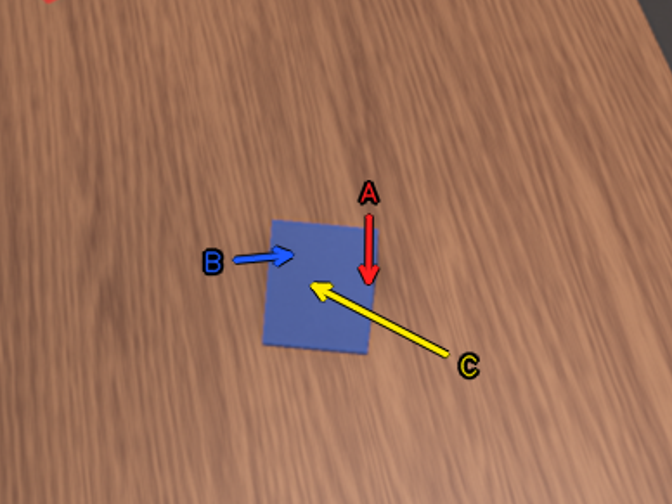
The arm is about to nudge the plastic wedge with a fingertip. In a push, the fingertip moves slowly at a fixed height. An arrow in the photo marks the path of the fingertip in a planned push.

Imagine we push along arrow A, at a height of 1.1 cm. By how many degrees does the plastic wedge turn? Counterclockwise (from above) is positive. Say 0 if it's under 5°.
-36
